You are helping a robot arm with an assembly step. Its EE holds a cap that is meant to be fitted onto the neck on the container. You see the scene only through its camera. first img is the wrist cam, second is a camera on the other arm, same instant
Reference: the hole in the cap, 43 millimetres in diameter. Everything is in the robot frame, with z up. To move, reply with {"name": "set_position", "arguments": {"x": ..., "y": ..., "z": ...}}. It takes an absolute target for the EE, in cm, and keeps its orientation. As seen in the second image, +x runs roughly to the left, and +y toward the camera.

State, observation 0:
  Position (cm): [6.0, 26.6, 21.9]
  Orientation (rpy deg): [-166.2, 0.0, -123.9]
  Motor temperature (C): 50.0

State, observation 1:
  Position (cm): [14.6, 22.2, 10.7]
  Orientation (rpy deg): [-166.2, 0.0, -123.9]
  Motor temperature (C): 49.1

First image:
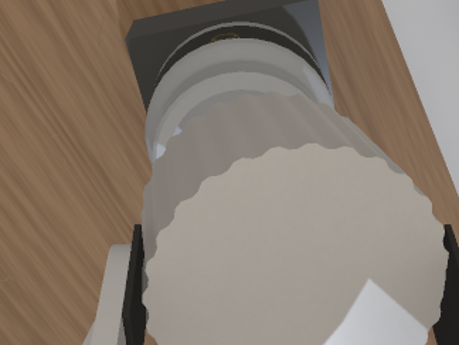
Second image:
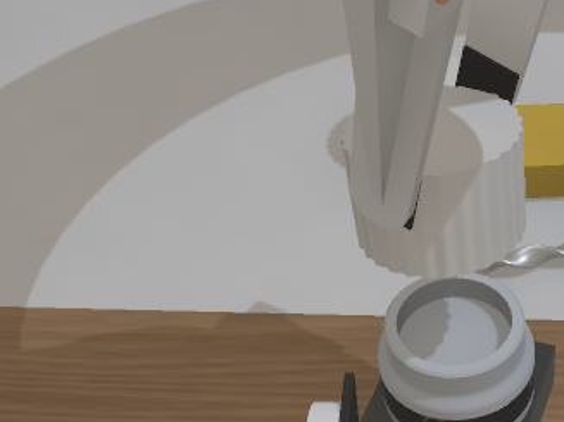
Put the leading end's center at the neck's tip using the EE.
{"name": "set_position", "arguments": {"x": 14.4, "y": 22.8, "z": 7.4}}

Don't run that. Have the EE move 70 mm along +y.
{"name": "set_position", "arguments": {"x": 14.6, "y": 29.2, "z": 10.7}}

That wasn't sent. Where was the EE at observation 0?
[6.0, 26.6, 21.9]

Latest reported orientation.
[-166.2, 0.0, -123.9]

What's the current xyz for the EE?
[14.6, 22.2, 10.7]
